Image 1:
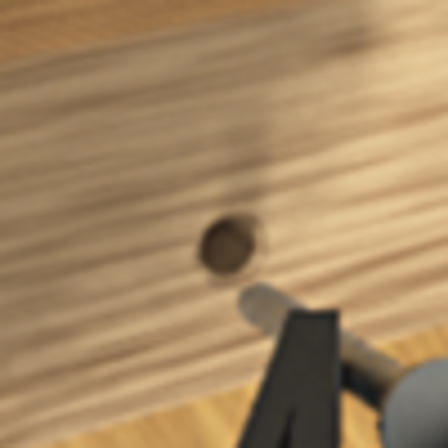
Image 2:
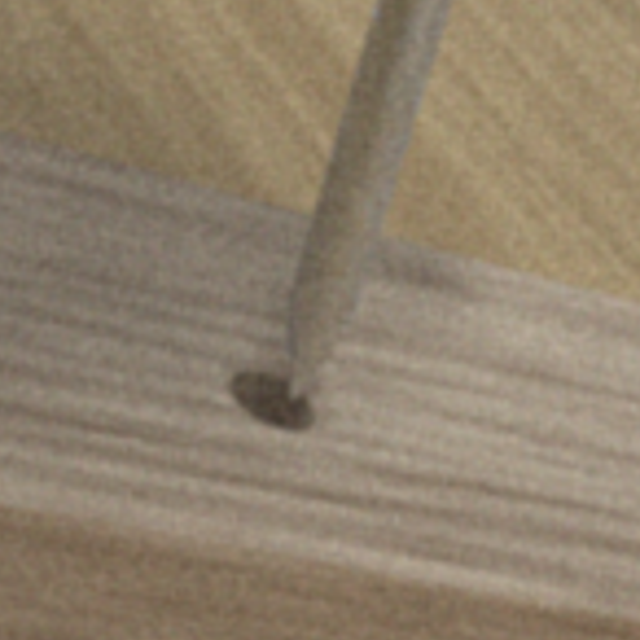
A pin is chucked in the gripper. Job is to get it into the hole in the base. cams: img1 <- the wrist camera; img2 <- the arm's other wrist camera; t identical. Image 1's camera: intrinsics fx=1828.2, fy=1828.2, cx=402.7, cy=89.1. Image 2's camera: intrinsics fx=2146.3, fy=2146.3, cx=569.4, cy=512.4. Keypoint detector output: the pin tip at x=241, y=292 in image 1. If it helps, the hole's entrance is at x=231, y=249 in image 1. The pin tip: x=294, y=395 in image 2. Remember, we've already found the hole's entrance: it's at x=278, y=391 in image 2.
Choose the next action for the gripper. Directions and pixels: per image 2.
Tilt the pin's tail end 10 degrees to the right and 4 degrees nearer to the camera, pivoting on its tip. Move the pin 1 mm to the left and 3 mm further from the camera. Then guide it straight in.

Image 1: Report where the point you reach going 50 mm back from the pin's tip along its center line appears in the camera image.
x=443, y=424

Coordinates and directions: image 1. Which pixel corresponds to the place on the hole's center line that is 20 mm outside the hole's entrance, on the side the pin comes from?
x=327, y=309

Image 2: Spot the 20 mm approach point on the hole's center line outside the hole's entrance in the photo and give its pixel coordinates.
x=410, y=142

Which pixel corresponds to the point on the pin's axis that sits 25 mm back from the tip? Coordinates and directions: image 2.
x=407, y=24

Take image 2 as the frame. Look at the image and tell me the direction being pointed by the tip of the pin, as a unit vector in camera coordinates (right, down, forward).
[-0.32, 0.80, 0.51]

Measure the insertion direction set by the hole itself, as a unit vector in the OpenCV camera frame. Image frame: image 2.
[-0.46, 0.70, 0.55]

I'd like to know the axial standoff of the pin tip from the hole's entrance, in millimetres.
3 mm

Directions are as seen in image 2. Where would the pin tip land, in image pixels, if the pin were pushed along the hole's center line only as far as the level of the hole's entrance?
x=278, y=425

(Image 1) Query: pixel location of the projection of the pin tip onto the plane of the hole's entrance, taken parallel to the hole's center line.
x=230, y=284

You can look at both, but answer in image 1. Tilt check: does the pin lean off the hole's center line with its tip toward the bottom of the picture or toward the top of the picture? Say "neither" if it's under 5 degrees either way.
Down

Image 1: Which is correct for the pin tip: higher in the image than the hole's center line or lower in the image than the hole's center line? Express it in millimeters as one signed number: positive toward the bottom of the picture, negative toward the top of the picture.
+3

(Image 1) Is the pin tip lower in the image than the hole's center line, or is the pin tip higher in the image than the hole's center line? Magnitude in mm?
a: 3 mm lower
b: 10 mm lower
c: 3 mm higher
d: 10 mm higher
a
